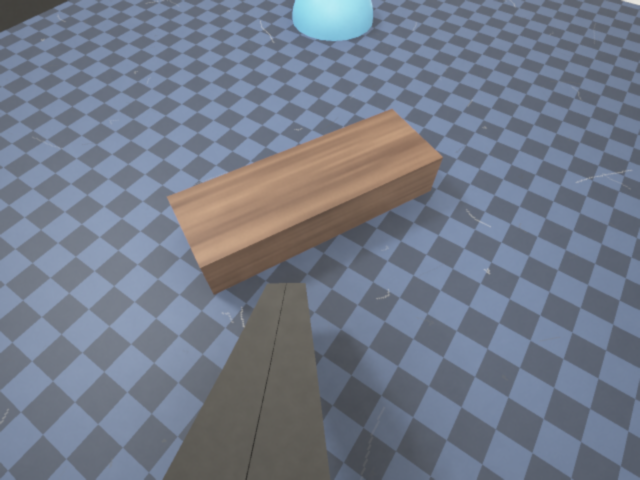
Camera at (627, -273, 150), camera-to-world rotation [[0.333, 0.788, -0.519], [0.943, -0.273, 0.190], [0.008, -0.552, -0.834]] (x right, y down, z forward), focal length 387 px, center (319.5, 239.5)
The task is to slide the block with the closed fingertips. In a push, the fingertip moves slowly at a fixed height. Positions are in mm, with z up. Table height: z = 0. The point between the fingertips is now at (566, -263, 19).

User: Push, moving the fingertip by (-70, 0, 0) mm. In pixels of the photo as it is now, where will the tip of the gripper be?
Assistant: (243, 167)

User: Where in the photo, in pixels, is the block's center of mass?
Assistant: (310, 193)

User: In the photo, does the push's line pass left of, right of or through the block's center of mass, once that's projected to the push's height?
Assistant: Left of it

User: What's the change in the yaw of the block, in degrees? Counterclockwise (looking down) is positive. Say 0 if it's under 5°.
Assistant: -38

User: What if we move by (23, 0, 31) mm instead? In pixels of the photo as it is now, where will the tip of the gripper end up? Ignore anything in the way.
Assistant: (305, 324)

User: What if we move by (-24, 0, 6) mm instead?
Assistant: (268, 238)

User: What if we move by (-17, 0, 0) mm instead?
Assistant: (274, 260)
